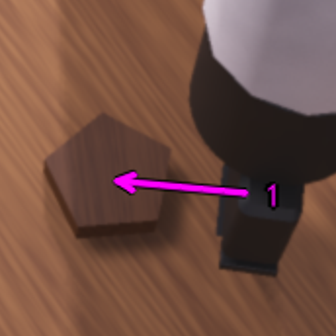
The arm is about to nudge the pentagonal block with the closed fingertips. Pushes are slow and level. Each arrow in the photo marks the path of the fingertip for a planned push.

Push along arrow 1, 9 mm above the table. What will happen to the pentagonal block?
It slides along with almost no turn.

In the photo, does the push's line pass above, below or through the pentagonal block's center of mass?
Through it

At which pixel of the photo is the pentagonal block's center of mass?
[109, 179]

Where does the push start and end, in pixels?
From [245, 193] to [117, 180]
